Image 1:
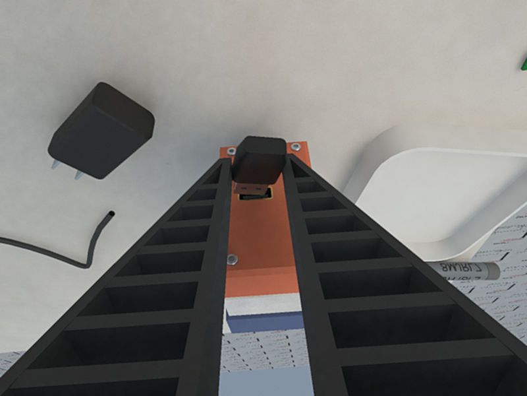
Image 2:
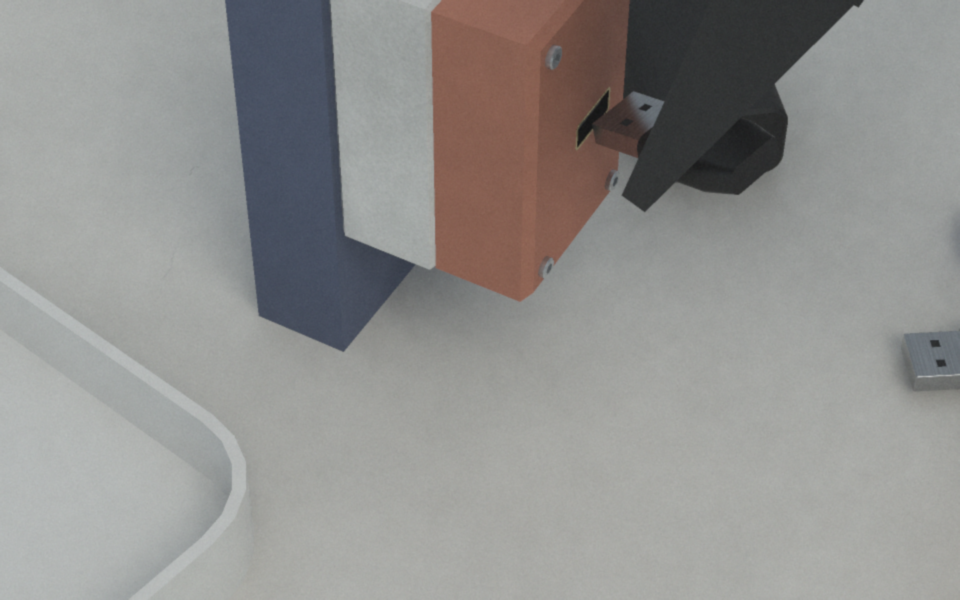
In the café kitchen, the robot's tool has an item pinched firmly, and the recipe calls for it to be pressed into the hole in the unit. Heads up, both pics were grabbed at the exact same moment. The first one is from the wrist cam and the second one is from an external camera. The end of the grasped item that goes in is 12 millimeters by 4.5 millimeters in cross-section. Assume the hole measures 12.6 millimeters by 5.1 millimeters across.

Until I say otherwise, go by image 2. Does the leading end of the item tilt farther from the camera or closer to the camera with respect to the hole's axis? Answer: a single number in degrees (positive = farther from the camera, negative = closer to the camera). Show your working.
If it were straight, the item would be seen about 72° from end-on
It's seen about 53° from end-on
Its rear end leans 72 - 53 = 19° closer to the camera, so its leading end points farther from the camera
Answer: 19

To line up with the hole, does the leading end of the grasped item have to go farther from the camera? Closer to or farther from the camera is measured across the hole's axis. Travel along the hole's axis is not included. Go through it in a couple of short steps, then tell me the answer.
Image 2: leading end at [614, 117], hole at [592, 118]
Image 1: leading end at [248, 189], hole at [255, 193]
Let g be the gap along the axis, d the offset away from image 2's camera, and s the offset downward in image 2
s ≈ -1.5 mm
In image 2 it looks 3.5 mm out along the axis: 0.95 g + 0.32 d = 3.5
In image 1 it looks -2.3 mm across the axis (right is positive): -0.69 d + 0.73 s = -2.3
Solving: g = 3.1 mm, d = 1.7 mm
Answer: No

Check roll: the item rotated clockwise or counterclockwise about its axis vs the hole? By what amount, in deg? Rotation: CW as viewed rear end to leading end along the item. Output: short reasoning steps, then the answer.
Across its leading end, its midline runs from [612, 106] to [615, 127]
Matched to the hole, that would run from [612, 106] to [615, 127]
So it's rolled about 0°
Answer: 0 degrees

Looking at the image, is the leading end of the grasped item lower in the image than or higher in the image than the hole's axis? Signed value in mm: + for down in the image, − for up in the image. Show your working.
Leading end at [614, 117], hole at [592, 118]
Gap along the axis ≈ 3.2 mm
Pushed straight in, it lands at [598, 111]
Its miss has a component of 8.5 px up in the image
Scale that way ≈ 5.49 px/mm
Offset = 8.5 / 5.49 = 1.5 mm
Answer: -1.5
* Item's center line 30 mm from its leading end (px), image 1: [264, 149]
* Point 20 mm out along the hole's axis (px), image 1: [251, 159]
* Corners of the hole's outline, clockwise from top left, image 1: [239, 189], [270, 187], [271, 197], [239, 200]
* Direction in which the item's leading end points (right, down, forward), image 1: [-0.19, 0.38, 0.90]
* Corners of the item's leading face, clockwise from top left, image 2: [590, 123], [633, 90], [636, 110], [594, 143]
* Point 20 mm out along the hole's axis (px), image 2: [692, 154]
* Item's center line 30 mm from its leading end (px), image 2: [744, 161]
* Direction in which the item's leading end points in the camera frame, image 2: [-0.71, -0.31, 0.63]
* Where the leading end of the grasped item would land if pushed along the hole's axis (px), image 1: [249, 194]
